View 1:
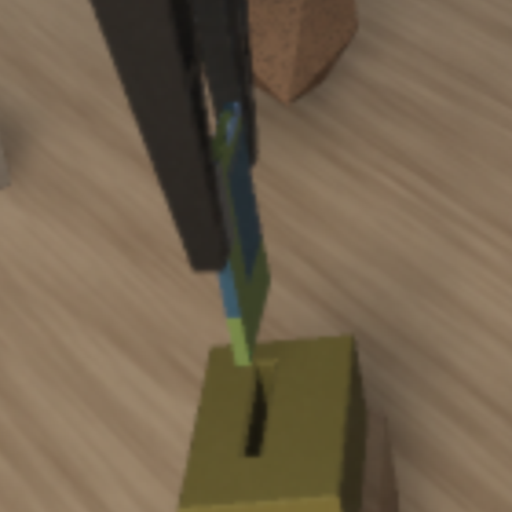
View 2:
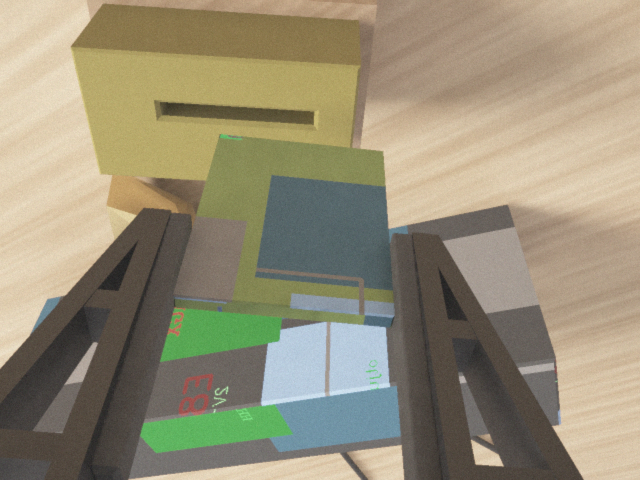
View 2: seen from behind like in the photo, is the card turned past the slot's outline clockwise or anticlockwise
clockwise
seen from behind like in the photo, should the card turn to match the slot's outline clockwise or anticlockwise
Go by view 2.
anticlockwise
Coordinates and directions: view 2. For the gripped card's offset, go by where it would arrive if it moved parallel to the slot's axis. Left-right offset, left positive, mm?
-10.5 mm
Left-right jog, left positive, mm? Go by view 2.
10.5 mm
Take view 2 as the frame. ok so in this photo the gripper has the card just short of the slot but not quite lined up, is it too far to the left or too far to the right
too far to the right
